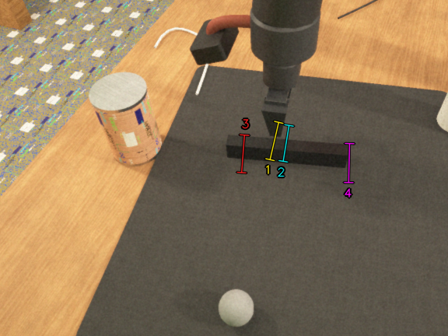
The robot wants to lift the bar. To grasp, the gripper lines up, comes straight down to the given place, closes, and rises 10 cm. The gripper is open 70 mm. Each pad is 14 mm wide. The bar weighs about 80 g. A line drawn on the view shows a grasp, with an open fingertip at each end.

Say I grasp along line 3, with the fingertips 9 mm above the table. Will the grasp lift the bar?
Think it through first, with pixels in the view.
Open fingertips: [241, 172] and [244, 135]
Way in: clear.
The fingers overlap it by 18 mm from their tips.
Width at the pads: 20 mm
Once gripped, the pads press on it head-on.
Weight: about 80 g
Center of mass: [286, 151], 61 mm horizontally from the middle of where it's gripped
The pads can hold that.
Answer: Yes.
